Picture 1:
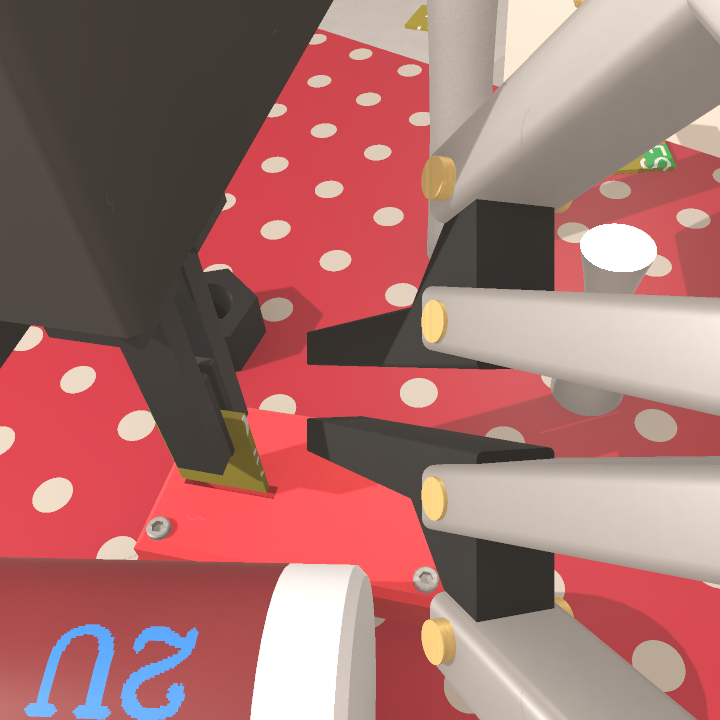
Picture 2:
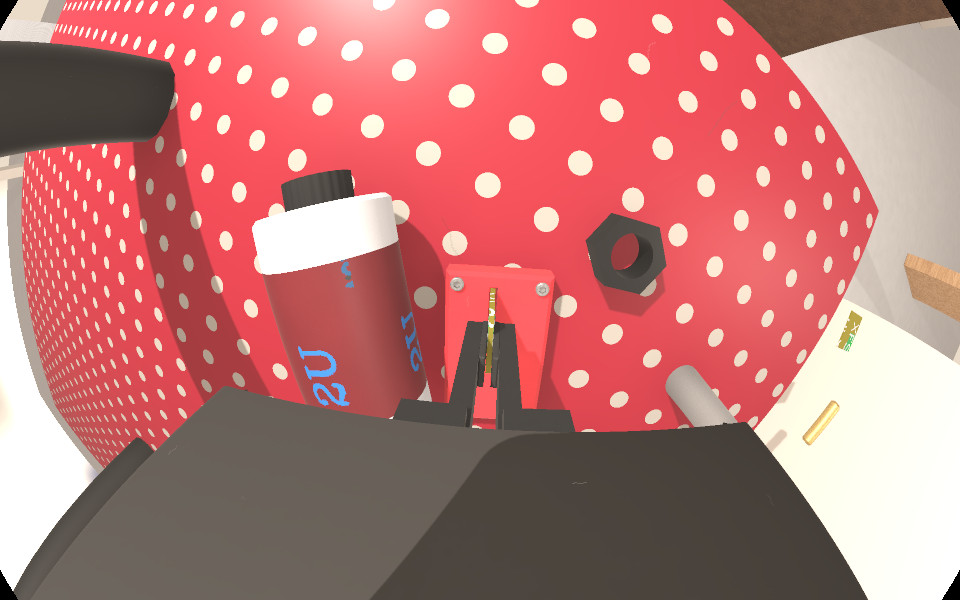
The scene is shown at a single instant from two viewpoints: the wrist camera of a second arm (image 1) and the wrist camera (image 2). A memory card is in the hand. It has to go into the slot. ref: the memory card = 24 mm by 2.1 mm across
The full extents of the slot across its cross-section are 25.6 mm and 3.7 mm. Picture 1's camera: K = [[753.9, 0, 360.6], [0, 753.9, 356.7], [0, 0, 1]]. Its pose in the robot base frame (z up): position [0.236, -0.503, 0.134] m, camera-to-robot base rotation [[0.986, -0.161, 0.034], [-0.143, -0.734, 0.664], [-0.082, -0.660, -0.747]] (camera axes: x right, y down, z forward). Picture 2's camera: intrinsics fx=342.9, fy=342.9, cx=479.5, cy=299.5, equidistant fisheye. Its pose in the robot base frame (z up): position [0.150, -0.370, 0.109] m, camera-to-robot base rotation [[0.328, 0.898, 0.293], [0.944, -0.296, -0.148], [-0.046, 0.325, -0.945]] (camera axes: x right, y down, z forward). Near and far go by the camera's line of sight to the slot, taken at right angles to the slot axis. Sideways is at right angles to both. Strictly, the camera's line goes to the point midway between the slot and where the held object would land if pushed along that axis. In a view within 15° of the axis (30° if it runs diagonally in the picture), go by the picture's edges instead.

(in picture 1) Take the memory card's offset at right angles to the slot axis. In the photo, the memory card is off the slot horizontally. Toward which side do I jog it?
The right side
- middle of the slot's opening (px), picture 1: (230, 485)
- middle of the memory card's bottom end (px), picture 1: (225, 482)
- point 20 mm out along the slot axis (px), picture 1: (213, 441)
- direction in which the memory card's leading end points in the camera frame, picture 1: [0.08, 0.66, 0.75]
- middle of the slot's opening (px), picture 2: (491, 314)
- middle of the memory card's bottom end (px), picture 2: (491, 313)
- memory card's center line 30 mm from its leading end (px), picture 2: (489, 343)
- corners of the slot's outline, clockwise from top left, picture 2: (489, 287), (497, 287), (494, 340), (486, 339)
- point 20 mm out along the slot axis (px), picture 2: (491, 332)
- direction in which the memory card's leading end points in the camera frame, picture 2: [0.05, -0.33, 0.94]
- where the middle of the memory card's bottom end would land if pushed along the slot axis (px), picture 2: (491, 312)
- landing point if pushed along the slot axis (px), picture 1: (226, 485)
